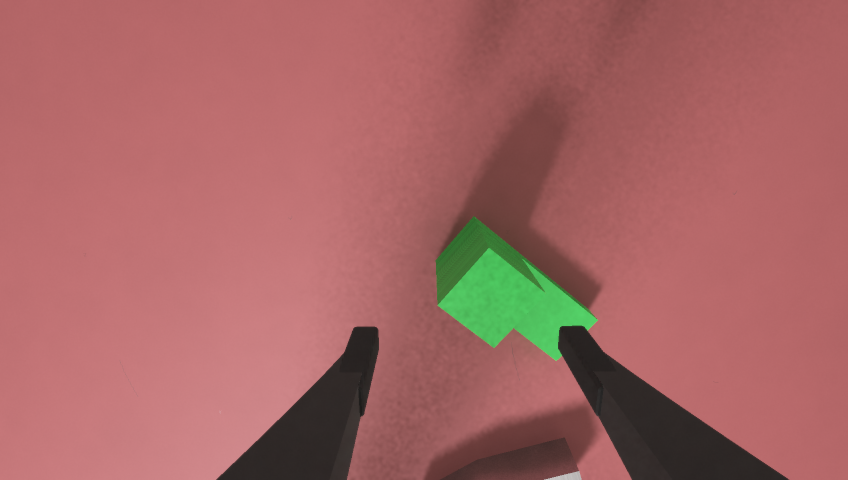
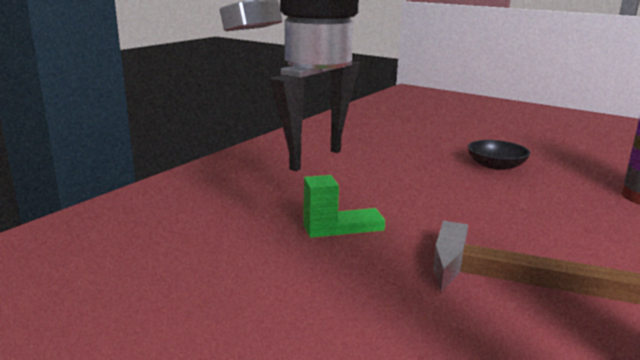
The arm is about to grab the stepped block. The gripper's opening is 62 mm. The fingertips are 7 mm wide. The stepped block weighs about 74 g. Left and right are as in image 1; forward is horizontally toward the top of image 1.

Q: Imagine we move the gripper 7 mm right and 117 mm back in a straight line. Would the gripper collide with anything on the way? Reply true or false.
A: false
